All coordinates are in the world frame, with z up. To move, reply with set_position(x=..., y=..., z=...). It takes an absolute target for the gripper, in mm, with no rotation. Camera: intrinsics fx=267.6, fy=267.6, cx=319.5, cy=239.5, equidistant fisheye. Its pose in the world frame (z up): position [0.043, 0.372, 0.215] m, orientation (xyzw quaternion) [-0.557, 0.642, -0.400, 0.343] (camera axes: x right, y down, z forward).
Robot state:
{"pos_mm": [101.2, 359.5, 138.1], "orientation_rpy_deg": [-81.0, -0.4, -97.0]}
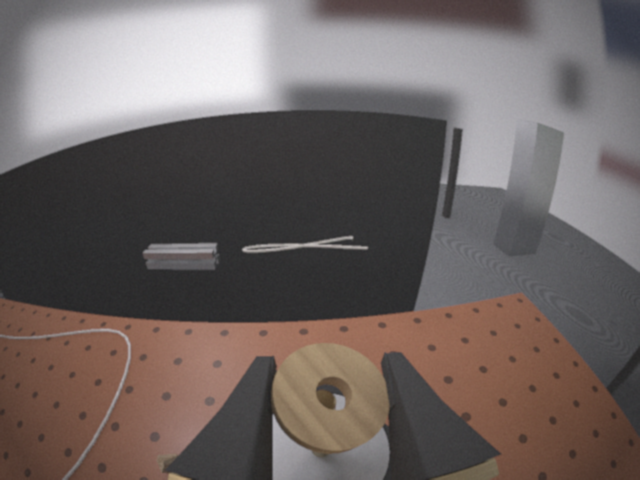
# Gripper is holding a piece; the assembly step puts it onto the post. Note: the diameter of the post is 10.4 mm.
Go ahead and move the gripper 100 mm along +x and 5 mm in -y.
set_position(x=201.2, y=354.5, z=138.1)
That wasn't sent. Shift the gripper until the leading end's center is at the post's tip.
set_position(x=104.6, y=360.9, z=132.6)
